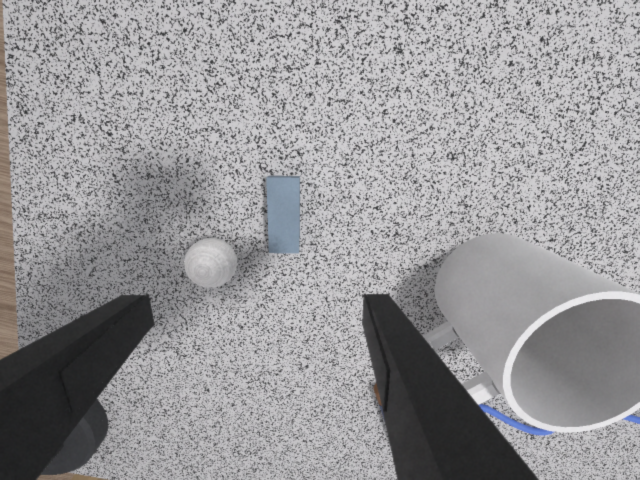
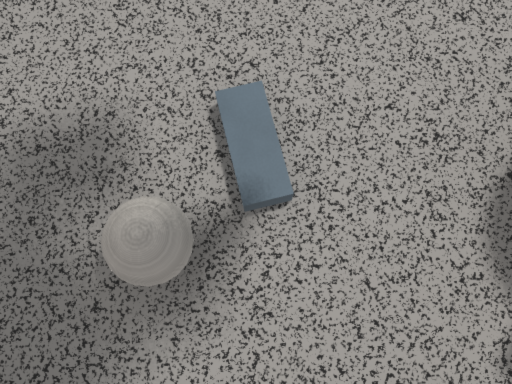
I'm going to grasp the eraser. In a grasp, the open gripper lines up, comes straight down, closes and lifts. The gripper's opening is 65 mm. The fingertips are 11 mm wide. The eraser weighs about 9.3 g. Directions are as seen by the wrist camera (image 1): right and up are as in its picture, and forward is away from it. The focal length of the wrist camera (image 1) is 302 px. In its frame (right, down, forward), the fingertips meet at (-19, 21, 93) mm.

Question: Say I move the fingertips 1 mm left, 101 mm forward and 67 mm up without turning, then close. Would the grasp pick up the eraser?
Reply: No
